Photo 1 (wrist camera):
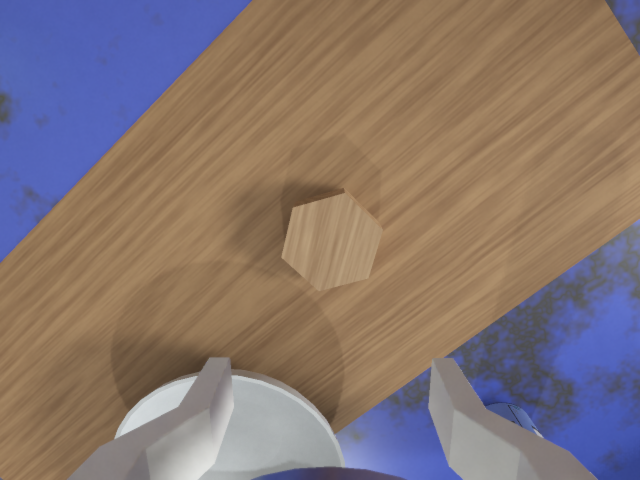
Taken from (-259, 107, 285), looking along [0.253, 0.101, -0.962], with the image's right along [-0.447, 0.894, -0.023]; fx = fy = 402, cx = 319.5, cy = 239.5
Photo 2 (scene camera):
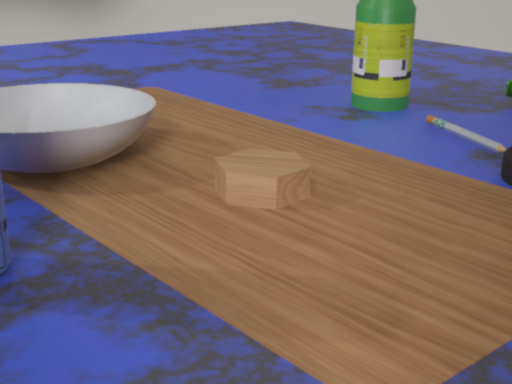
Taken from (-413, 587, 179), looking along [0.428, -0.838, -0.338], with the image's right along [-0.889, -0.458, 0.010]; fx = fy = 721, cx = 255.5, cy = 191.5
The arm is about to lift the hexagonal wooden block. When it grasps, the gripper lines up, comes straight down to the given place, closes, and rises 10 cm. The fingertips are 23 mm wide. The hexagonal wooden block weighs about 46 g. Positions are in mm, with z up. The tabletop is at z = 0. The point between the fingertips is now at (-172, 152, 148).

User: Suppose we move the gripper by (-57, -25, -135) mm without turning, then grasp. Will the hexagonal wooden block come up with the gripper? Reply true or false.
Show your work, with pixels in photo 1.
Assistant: Open fingertips: (277, 180) and (393, 179)
Their height above the table: 13 mm
Way in: clear.
The fingers overlap it by 10 mm from their tips.
They meet a corner or a slope.
That's too steep for friction to hold.
Answer: false
